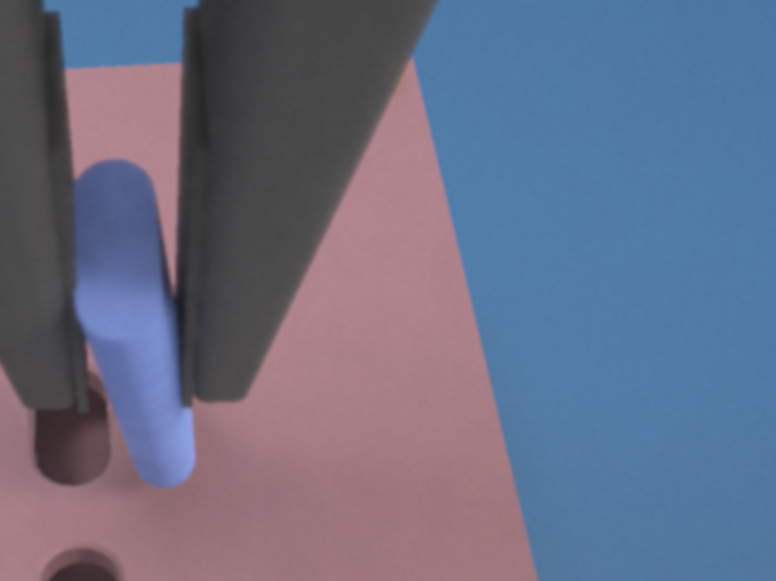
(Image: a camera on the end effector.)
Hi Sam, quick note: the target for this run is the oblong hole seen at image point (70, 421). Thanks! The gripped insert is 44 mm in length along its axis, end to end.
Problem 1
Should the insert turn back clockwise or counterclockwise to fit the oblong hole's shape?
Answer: counterclockwise
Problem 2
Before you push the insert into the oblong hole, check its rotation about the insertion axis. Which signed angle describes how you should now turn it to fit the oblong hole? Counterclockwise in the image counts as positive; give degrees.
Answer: +2°
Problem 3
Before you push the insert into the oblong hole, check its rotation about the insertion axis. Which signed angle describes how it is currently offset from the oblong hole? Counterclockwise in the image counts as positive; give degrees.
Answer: -2°
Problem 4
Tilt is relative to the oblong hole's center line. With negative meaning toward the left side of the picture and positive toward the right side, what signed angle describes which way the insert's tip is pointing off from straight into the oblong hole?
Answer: +6°
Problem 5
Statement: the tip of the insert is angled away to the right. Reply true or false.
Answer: true
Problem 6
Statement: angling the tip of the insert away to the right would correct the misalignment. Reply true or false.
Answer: false
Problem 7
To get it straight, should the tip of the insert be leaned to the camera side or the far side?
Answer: Lean it 17° to the camera side.
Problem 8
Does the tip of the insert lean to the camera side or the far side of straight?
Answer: It leans to the far side, by 17°.
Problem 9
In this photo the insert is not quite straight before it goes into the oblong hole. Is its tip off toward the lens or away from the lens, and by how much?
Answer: Away from the lens, 17°
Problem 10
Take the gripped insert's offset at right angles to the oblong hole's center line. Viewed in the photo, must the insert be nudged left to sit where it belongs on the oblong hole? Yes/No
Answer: Yes
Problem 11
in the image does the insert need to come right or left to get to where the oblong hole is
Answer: left
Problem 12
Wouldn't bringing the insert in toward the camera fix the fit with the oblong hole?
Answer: No
